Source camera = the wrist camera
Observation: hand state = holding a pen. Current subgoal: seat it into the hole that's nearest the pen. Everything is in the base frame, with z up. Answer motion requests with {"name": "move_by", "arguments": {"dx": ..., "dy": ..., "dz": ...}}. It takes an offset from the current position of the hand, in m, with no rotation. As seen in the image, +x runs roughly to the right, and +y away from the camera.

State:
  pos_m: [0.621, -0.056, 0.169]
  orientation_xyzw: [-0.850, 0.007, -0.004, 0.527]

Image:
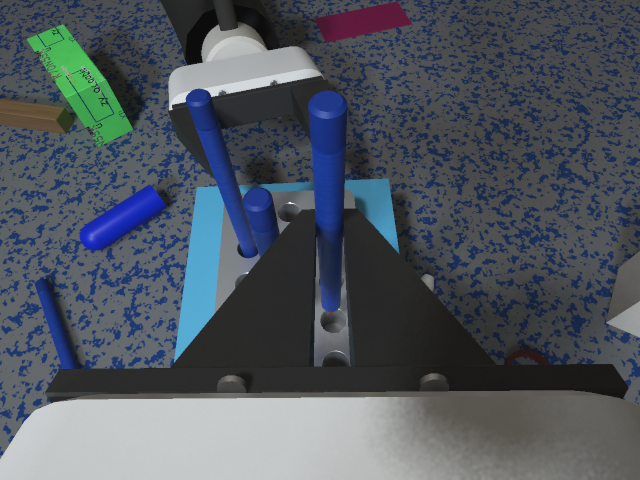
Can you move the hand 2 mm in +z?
{"name": "move_by", "arguments": {"dx": 0.000, "dy": 0.000, "dz": 0.002}}
